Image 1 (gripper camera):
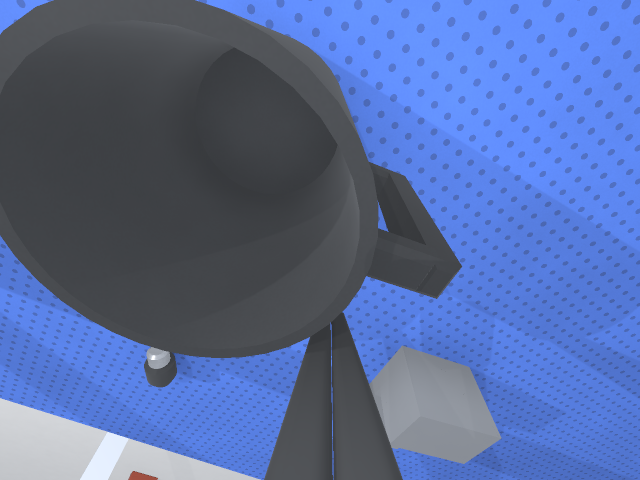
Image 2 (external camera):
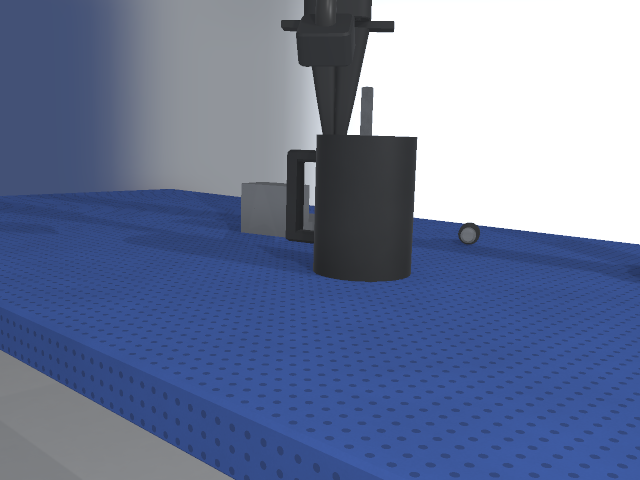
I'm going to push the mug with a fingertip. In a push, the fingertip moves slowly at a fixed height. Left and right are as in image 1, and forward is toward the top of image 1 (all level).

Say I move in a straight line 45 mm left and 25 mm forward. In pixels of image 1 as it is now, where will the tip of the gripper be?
(186, 255)

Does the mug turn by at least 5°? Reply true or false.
true
